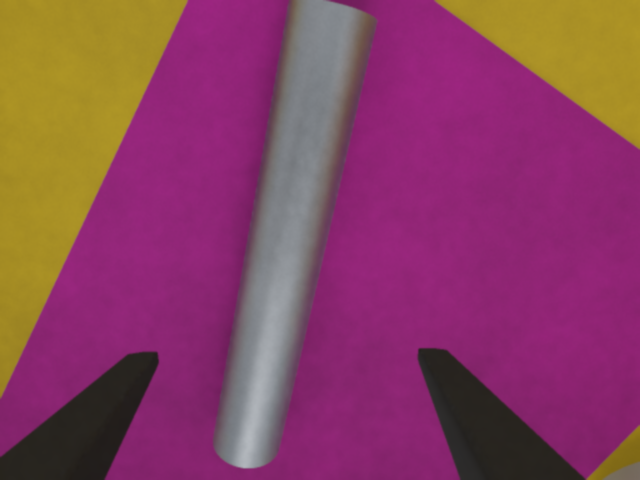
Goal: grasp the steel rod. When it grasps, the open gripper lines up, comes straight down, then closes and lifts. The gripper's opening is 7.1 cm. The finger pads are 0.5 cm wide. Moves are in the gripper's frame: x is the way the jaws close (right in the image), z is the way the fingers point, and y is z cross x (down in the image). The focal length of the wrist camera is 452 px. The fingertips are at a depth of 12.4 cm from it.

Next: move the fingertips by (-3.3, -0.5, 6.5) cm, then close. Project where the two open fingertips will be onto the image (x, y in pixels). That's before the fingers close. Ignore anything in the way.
(125, 259) and (302, 257)

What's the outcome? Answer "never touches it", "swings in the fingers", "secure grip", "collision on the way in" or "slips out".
collision on the way in
